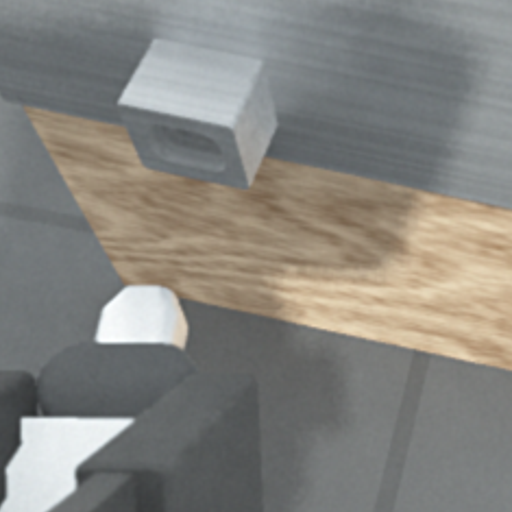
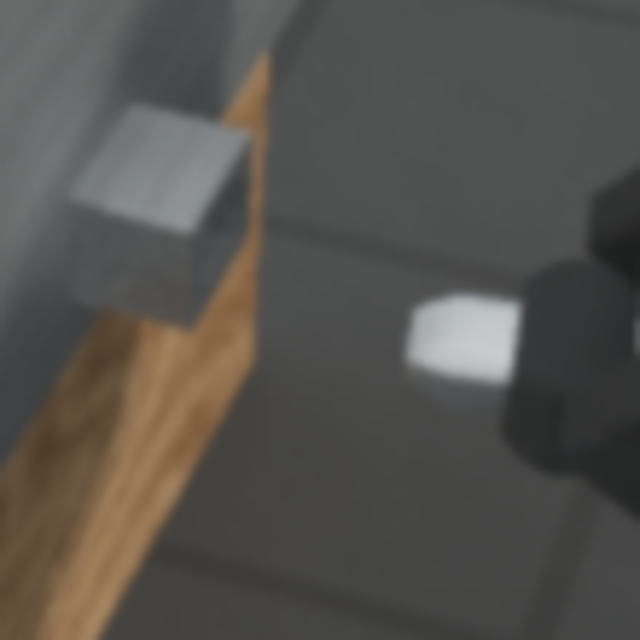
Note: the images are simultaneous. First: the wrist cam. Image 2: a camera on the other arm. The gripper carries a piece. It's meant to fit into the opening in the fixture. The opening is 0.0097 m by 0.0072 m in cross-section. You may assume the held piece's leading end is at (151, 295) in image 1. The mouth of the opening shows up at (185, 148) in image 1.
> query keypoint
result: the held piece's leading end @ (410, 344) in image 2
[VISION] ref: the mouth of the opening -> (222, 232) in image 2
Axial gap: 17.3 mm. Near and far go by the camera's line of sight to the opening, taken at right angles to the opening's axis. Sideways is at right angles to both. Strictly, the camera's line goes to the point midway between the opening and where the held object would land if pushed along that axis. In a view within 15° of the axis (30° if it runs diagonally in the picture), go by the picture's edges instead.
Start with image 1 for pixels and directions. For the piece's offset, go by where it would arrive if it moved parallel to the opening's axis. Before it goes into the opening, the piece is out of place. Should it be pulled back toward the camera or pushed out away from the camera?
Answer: Pulled back
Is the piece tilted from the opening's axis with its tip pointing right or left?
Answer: left
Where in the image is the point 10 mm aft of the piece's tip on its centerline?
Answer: (134, 369)
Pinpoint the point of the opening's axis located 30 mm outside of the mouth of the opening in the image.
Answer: (81, 356)
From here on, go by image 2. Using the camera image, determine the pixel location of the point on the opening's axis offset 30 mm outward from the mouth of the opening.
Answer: (563, 323)
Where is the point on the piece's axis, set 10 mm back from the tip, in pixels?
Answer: (528, 361)
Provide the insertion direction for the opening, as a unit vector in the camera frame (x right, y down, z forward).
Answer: [-0.90, -0.27, 0.35]
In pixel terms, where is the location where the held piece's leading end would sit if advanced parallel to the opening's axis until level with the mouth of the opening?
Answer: (221, 292)
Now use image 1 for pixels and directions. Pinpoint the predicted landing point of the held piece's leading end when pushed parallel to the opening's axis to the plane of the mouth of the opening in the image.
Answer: (203, 186)
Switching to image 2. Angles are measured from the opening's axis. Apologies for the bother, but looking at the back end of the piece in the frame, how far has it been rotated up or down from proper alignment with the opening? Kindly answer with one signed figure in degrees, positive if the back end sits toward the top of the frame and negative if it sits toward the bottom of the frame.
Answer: +7°
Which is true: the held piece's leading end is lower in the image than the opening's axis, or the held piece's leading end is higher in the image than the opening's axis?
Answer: lower
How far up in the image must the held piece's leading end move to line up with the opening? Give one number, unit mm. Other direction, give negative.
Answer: +5.0
